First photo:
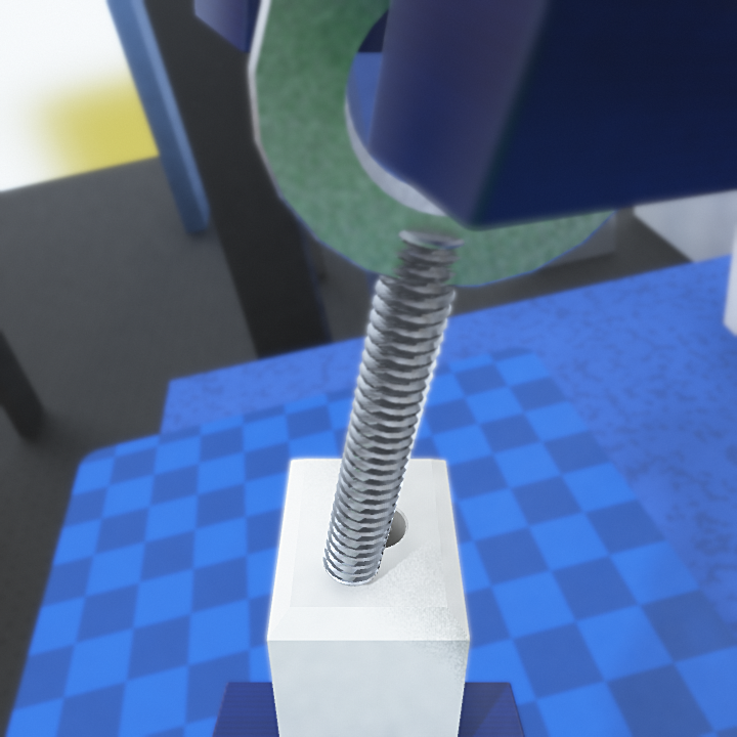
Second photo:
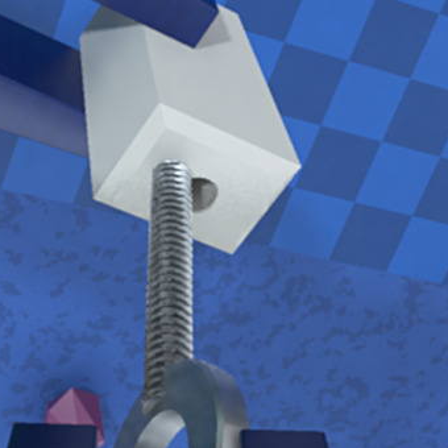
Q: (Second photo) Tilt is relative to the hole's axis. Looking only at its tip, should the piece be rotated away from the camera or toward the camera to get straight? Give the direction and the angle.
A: Away from the camera, 4°
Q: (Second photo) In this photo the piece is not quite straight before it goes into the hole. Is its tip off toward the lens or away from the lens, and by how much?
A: Toward the lens, 4°
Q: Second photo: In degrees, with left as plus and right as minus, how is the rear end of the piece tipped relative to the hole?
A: +9°
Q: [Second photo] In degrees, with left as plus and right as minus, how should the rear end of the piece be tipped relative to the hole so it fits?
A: -9°
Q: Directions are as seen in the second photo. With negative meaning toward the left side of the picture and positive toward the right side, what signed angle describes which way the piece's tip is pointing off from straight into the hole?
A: +9°
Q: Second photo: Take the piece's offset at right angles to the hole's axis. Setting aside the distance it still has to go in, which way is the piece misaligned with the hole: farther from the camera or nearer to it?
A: Nearer
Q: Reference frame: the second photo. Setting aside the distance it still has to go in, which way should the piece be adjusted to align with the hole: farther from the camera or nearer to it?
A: Farther
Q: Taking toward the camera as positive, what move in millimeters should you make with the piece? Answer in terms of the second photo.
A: -4.2 mm
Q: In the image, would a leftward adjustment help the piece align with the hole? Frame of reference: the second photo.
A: No
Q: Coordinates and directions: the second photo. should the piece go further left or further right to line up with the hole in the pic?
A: further right
